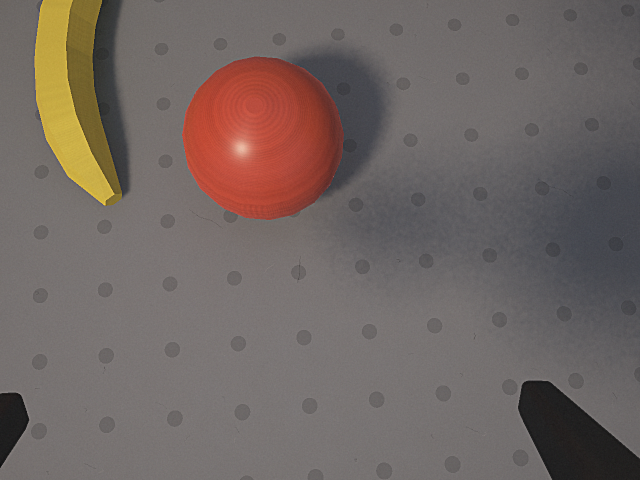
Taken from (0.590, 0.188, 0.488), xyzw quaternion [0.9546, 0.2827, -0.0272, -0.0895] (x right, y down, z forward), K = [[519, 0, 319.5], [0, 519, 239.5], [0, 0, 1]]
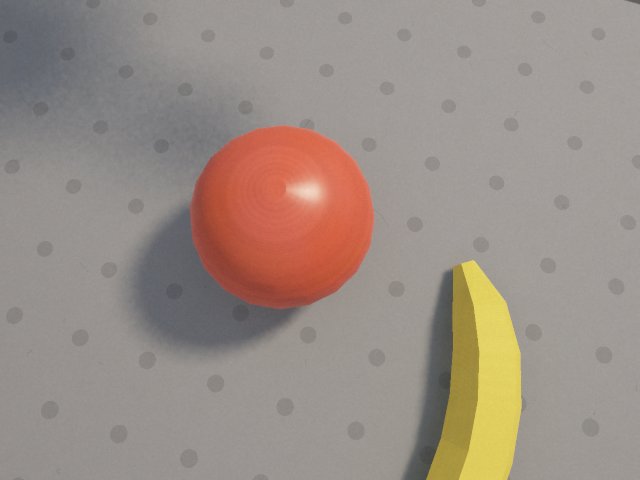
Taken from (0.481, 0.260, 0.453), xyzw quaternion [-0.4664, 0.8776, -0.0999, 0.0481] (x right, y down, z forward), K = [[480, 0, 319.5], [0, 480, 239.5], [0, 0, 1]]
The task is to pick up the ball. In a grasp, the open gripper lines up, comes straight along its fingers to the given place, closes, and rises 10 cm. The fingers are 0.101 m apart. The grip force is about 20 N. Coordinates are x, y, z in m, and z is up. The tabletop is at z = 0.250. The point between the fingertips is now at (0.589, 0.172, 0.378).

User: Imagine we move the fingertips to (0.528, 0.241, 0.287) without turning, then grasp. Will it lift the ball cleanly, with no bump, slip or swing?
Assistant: Yes

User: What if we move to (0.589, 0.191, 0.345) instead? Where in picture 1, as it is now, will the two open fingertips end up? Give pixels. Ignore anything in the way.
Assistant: (138, 329) and (508, 321)

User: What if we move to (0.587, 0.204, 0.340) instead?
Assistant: (164, 287) and (518, 278)

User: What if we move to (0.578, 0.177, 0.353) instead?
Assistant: (59, 351) and (453, 342)

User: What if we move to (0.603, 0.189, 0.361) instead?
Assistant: (156, 371) and (578, 361)
